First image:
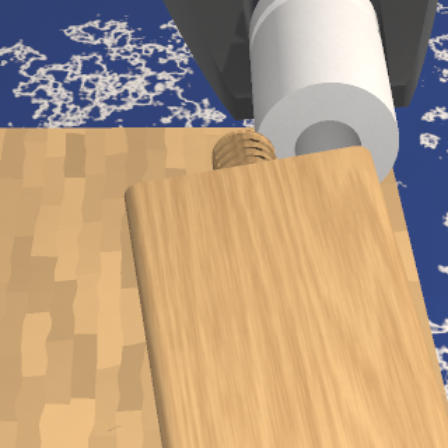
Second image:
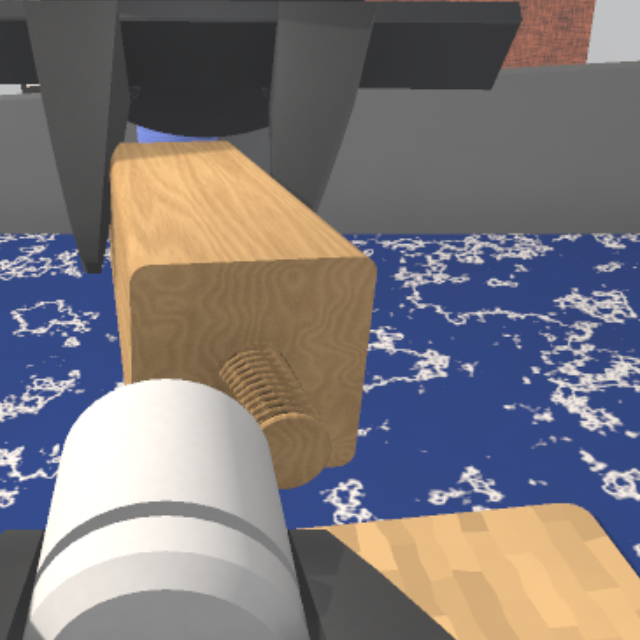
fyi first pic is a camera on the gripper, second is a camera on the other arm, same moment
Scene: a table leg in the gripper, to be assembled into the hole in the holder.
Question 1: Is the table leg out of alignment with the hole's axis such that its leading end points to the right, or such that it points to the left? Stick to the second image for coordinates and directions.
right
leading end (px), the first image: (243, 156)
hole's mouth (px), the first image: (328, 150)
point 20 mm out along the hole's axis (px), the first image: (340, 250)
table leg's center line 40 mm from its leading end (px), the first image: (292, 378)
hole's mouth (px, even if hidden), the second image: (166, 471)
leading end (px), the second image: (288, 454)
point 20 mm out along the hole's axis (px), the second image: (166, 381)
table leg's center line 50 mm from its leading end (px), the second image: (209, 287)
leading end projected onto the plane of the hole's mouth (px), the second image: (290, 461)
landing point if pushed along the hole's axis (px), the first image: (242, 149)

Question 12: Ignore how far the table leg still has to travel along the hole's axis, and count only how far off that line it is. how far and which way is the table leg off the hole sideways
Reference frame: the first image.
13 mm left

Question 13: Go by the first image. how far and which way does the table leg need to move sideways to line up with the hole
13 mm right
